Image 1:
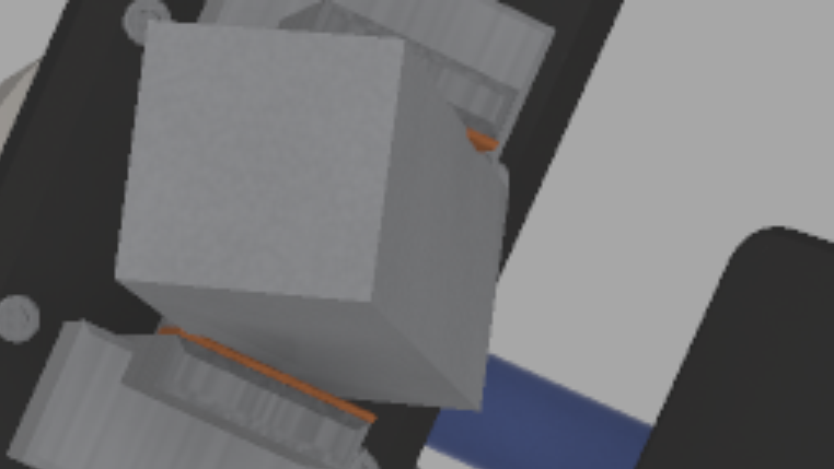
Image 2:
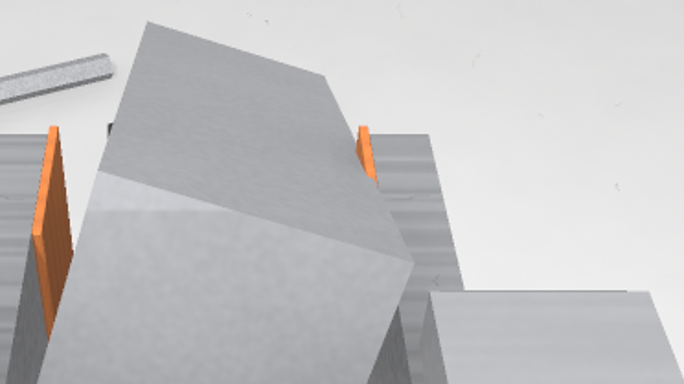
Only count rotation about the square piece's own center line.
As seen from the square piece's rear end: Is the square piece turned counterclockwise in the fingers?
no
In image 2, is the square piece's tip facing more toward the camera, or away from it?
away
